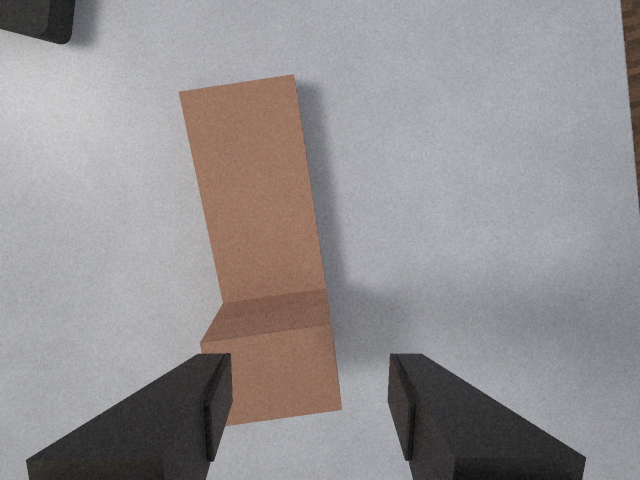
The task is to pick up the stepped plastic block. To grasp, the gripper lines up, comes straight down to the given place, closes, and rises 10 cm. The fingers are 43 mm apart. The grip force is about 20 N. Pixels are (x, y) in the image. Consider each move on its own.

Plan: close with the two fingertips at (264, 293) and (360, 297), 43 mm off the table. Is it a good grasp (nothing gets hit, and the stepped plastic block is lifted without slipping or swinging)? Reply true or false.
false

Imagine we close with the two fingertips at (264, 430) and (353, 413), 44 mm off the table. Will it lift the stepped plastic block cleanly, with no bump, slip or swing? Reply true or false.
false

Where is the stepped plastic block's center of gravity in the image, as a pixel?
(269, 277)
